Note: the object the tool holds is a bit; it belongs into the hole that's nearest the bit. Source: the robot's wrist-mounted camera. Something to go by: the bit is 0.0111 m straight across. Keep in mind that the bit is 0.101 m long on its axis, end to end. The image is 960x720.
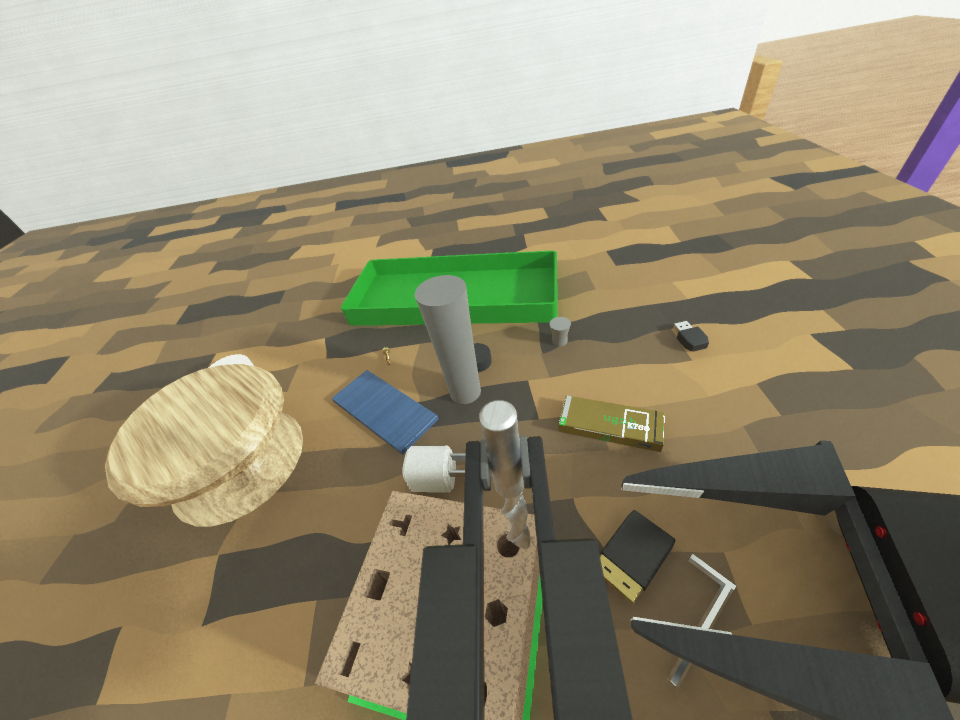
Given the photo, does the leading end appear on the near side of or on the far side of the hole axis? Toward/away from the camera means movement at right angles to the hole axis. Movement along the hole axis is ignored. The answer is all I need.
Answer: near side
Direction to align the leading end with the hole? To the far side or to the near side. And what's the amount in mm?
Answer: far side, 2.4 mm
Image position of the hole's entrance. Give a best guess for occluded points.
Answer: (508, 544)
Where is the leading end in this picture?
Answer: (518, 540)
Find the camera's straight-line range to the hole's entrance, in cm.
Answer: 21.6 cm
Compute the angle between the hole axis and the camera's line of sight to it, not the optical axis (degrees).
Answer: 20°
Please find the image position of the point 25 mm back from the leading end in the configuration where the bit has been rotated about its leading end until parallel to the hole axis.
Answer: (515, 519)
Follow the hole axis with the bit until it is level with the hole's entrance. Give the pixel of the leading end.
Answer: (520, 547)
